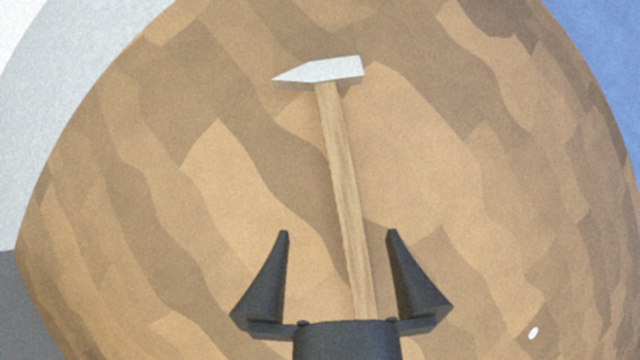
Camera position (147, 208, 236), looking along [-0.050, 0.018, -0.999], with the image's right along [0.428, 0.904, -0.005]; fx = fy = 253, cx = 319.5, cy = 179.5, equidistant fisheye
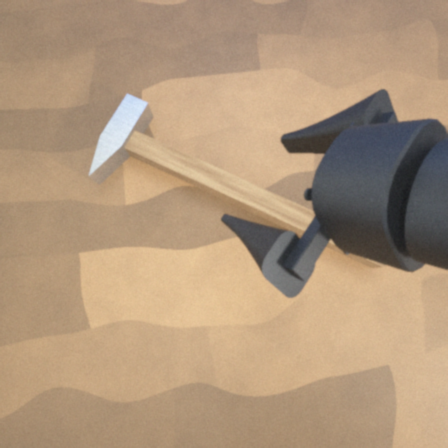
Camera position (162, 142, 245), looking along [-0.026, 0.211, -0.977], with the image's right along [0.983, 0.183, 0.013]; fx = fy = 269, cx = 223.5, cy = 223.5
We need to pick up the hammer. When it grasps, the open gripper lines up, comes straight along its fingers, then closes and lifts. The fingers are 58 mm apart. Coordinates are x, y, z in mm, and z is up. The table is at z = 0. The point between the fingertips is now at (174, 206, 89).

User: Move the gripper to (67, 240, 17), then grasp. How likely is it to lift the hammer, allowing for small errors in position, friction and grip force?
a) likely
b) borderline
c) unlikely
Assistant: b

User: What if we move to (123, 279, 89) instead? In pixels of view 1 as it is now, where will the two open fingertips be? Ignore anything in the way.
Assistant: (360, 108) and (445, 112)

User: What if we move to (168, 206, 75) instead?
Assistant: (287, 224) and (377, 223)

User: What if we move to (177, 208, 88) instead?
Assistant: (294, 238) and (390, 236)

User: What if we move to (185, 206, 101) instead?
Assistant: (295, 257) and (398, 254)

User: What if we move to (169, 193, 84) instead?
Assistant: (268, 234) and (362, 234)

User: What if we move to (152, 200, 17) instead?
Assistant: (282, 202) and (348, 201)

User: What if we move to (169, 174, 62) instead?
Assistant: (250, 241) and (332, 243)

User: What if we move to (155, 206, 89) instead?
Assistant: (275, 206) and (373, 206)
